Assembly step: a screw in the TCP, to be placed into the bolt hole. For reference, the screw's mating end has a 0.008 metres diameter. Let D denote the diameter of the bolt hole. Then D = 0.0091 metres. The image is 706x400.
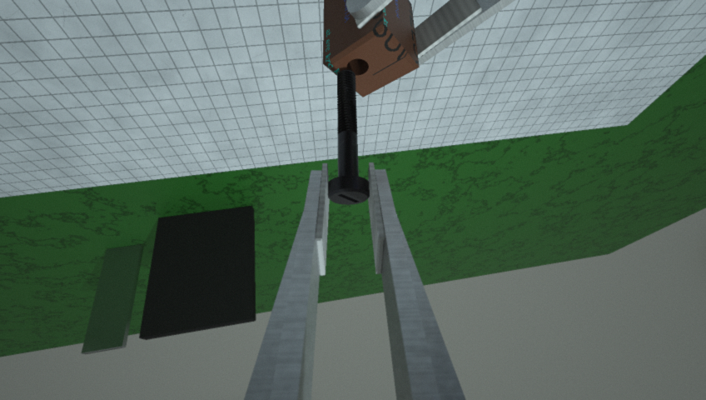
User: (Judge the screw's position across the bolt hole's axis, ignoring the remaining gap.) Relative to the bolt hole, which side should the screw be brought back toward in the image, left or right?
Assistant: Right
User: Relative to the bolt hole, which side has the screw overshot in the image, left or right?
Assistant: Left
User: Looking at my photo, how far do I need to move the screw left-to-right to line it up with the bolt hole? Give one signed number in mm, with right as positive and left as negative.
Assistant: +4.8 mm
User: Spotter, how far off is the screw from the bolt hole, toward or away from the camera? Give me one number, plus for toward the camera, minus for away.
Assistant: -3.4 mm
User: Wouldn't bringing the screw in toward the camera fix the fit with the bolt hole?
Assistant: Yes
